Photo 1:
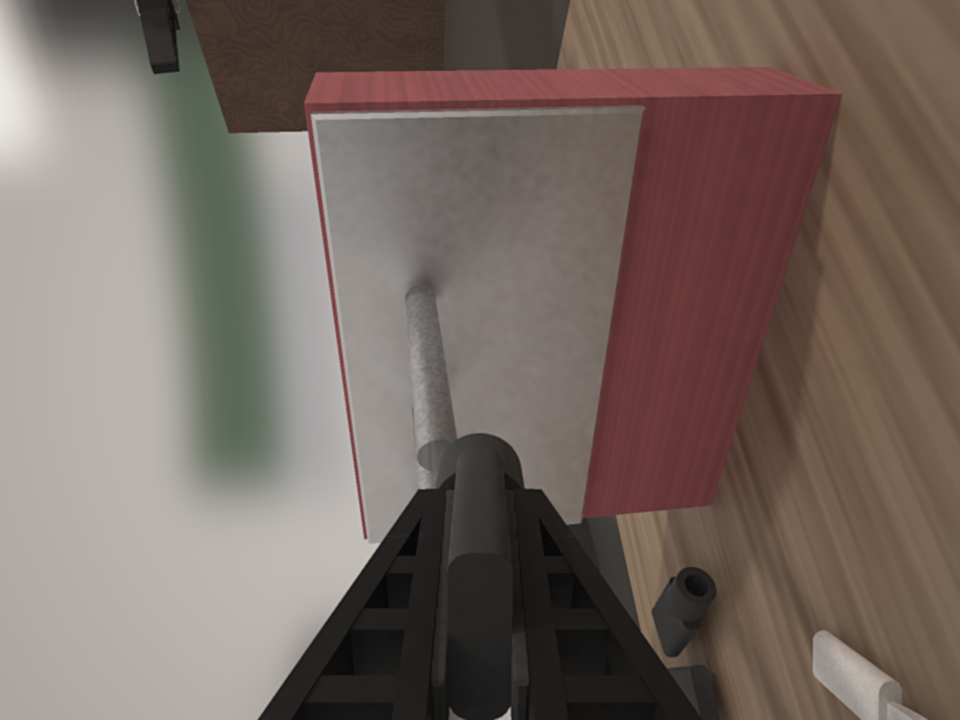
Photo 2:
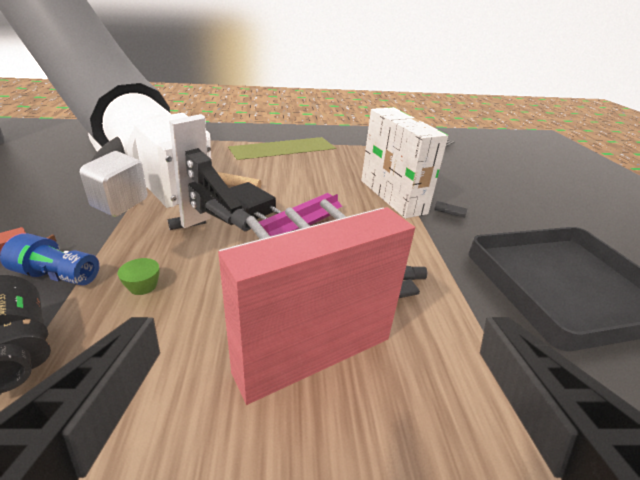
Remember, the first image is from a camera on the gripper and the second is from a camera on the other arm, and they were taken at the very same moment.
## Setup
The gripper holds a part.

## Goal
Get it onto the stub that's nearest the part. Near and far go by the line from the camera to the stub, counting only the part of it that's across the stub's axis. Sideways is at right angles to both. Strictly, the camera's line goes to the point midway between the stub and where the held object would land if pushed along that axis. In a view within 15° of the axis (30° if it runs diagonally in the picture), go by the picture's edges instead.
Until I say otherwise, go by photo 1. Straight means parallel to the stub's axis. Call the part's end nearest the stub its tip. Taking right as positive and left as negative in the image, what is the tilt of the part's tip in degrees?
5°
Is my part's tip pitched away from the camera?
Yes.
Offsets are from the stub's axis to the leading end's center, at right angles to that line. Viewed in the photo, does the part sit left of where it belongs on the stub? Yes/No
No
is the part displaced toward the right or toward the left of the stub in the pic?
toward the right
